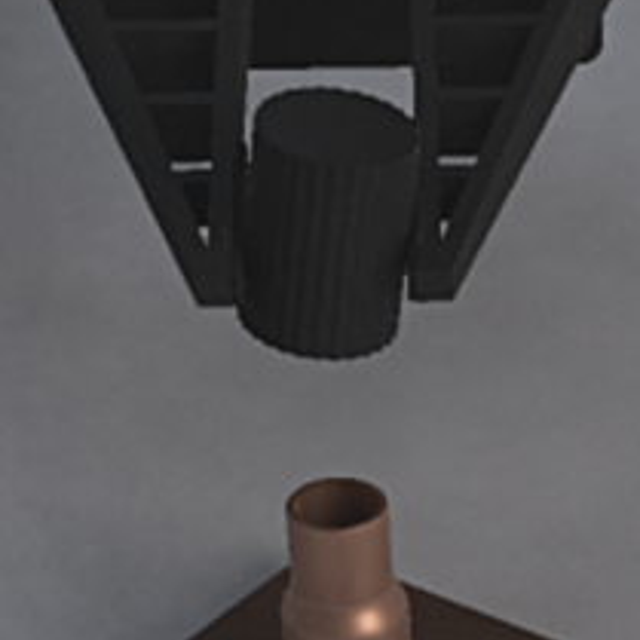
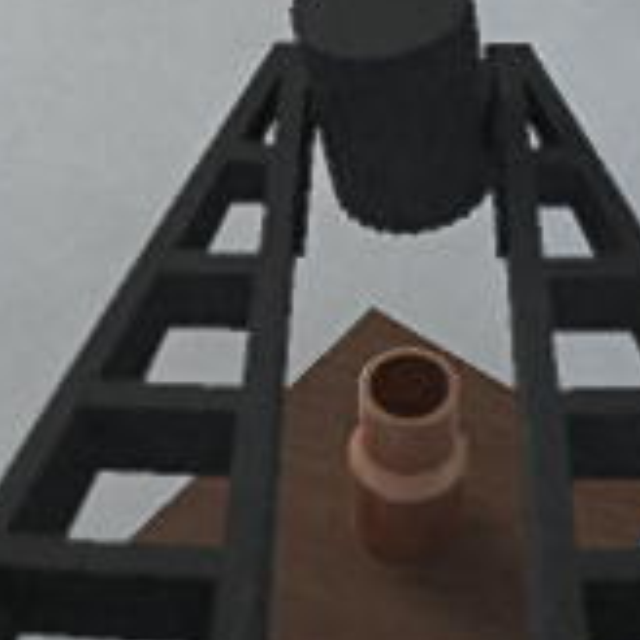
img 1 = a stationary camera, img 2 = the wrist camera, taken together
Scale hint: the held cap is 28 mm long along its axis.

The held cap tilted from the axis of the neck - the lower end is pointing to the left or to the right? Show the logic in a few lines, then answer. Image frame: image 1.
Lower end at [317, 319]
20 mm back along its center line: [331, 181]
If it were straight, that would be at [307, 180]
The difference has a component of 24.6 px to the right
At about 7.98 px/mm, that's 24.6 / 7.98 = 3.1 mm
Its top leans asin(3.1 / 20) = 9° that way, so its lower end points to the left
Answer: left
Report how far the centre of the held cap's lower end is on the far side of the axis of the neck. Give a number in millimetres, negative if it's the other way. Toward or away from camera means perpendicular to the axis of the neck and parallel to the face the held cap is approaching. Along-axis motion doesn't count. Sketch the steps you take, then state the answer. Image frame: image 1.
Image 1: lower end at [317, 319], neck at [336, 503]
Image 2: lower end at [414, 175], neck at [409, 385]
Let g be the gap along the axis, d the offset away from image 1's camera, and s the offset to the right in image 1
s ≈ -0.6 mm
In image 1 it looks 23.9 mm out along the axis: 0.84 g + 0.54 d = 23.9
In image 2 it looks 26.4 mm out along the axis: 0.6 g - 0.8 d - 0.06 s = 26.4
Solving: g = 33.5 mm, d = -7.8 mm
Answer: -7.8
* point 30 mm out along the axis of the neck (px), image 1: [322, 310]
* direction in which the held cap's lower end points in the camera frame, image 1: [-0.19, 0.76, 0.62]
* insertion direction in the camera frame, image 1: [-0.04, 0.76, 0.64]
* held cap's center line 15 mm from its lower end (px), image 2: [397, 85]
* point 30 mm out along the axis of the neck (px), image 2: [412, 239]
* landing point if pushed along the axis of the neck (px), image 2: [411, 341]
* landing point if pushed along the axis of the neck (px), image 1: [334, 535]
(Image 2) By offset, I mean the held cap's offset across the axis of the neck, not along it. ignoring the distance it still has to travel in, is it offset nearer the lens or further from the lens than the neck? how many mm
further from the lens, 8.0 mm
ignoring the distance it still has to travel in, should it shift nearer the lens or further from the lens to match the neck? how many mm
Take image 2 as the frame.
nearer the lens, 8.0 mm
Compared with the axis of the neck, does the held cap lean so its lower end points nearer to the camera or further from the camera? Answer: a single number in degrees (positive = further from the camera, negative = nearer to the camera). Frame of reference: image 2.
0
